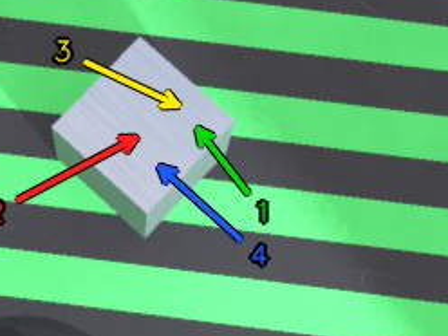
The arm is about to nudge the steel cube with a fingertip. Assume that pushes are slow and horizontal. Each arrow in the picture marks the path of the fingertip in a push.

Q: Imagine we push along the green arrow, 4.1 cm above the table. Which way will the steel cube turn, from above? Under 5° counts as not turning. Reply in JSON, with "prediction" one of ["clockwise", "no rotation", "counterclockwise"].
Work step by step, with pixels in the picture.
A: The push goes from [247, 192] to [198, 129].
In the picture, it goes mostly up.
The center of mass is at [142, 140]. Projected to the push's height, it's at [142, 132].
The push's line passes right of the center of mass.
Pushing up, right of the center of mass, turns it counterclockwise.
Answer: {"prediction": "counterclockwise"}
